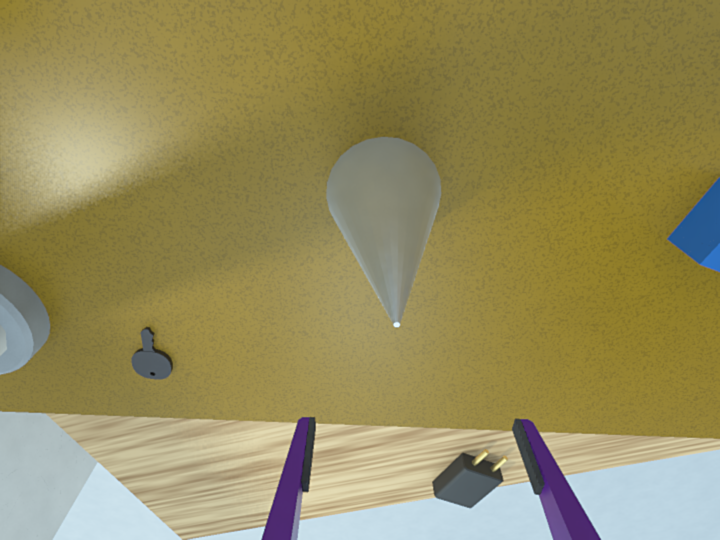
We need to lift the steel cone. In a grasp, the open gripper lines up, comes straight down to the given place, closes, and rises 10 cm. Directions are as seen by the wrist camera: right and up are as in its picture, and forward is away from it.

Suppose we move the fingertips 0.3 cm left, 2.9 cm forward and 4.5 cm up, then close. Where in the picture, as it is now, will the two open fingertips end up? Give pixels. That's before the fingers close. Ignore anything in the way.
[317, 268] and [476, 269]

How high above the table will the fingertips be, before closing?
9.1 cm

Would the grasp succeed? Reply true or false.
false
